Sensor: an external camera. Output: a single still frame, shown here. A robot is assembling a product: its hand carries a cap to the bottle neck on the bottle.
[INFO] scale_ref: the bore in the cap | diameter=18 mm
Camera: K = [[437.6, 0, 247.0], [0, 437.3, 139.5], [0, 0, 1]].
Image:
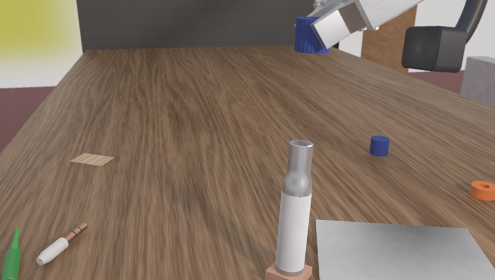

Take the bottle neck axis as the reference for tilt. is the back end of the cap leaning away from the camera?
no
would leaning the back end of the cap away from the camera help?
yes
